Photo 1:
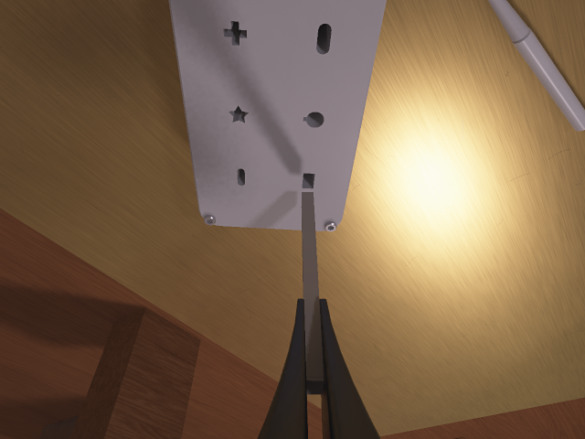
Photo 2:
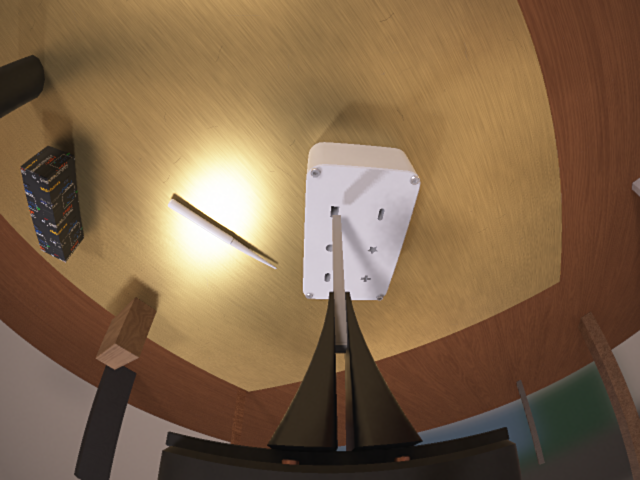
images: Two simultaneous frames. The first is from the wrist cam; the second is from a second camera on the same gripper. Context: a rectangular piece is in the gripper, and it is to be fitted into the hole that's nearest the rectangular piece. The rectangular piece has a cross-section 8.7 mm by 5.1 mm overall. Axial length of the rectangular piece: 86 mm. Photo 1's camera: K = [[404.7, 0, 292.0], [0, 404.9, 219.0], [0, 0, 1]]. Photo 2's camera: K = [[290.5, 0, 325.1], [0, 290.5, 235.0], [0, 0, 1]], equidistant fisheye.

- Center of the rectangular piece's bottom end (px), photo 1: [307, 199]
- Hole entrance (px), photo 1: [308, 181]
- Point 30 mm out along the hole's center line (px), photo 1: [309, 227]
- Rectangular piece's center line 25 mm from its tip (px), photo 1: [308, 239]
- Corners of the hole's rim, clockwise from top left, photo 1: [303, 173], [315, 173], [313, 188], [301, 188]
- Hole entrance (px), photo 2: [334, 211]
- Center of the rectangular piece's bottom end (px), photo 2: [336, 220]
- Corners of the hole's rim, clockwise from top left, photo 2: [331, 206], [339, 206], [338, 217], [330, 217]
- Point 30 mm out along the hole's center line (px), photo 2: [336, 242]
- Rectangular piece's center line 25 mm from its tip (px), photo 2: [337, 248]
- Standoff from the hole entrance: 11.4 mm
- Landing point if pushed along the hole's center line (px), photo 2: [335, 210]
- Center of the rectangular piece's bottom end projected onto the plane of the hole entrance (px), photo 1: [307, 183]
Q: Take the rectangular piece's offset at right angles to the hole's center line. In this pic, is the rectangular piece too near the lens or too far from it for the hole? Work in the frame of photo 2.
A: Too near
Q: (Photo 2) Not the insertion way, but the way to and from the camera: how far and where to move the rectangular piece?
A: 1.4 mm farther from the camera
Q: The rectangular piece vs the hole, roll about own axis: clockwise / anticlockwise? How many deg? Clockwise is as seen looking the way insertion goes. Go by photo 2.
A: 3° anticlockwise
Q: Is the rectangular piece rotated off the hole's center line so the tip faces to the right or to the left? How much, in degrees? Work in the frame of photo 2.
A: 1° right
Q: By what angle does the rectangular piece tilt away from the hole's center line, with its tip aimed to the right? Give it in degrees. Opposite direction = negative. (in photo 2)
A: 1
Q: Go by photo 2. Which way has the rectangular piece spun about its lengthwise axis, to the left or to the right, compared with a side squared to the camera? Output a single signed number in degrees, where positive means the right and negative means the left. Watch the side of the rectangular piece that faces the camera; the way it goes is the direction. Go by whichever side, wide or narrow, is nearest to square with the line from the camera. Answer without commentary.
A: 4
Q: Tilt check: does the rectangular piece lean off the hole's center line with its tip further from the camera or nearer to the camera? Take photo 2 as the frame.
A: Nearer
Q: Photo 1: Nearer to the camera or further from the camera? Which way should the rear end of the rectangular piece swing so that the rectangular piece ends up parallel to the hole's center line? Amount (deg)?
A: 2° further
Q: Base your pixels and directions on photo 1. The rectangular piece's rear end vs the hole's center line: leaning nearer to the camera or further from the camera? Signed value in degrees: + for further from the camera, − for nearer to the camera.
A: -2
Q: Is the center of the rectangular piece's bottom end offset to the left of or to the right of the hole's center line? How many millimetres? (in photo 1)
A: 0.6 mm left
